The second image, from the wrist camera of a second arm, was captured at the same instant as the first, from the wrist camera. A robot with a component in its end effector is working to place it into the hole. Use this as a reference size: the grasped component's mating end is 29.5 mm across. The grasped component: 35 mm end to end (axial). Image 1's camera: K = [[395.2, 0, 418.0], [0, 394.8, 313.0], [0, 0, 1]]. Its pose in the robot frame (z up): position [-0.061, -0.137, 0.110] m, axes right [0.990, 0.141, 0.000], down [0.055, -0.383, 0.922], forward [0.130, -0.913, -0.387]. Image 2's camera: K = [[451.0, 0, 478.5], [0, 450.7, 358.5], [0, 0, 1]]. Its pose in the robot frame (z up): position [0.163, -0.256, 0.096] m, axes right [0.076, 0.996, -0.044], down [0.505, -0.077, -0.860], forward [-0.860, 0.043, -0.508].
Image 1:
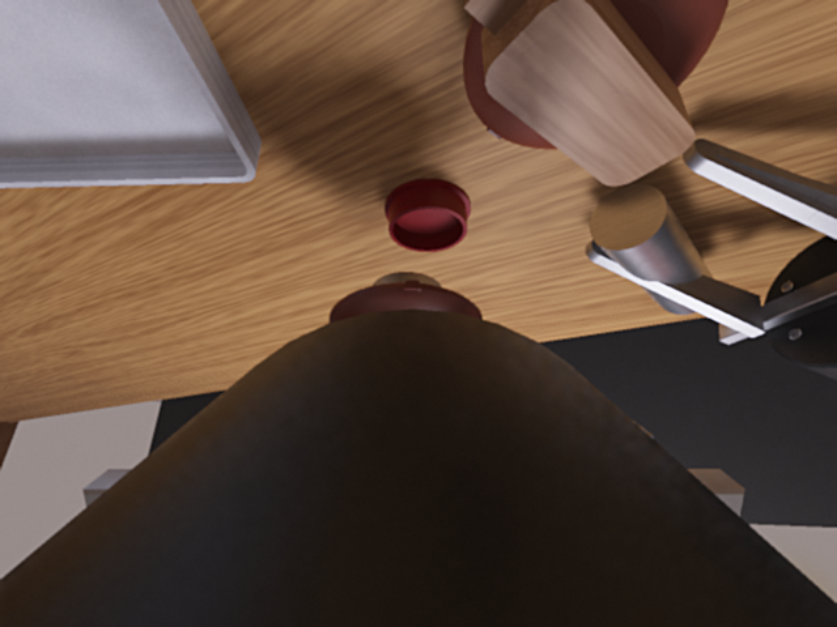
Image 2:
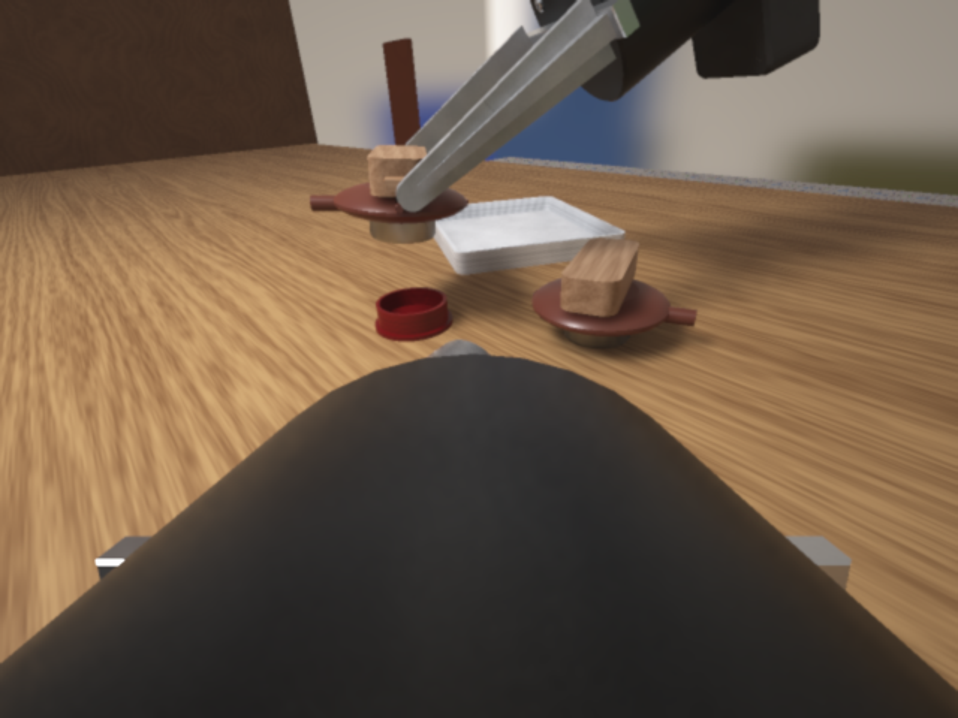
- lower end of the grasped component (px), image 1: (406, 291)
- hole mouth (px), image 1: (428, 231)
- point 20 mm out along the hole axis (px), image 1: (428, 272)
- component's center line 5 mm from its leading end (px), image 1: (406, 302)
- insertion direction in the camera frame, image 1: [0.00, -0.92, 0.39]
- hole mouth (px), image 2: (411, 300)
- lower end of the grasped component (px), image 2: (403, 235)
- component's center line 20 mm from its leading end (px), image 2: (401, 189)
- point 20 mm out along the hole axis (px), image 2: (406, 259)
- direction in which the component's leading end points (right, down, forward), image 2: [-0.04, 0.87, 0.49]
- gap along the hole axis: 28.4 mm
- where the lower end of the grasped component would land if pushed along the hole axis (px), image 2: (410, 293)
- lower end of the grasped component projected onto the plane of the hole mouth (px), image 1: (407, 230)
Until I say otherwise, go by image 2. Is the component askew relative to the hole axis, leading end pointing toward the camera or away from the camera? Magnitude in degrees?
0°
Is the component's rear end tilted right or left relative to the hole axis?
right
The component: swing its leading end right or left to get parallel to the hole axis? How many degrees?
5° right
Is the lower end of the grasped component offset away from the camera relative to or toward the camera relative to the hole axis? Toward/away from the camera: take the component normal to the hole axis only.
away
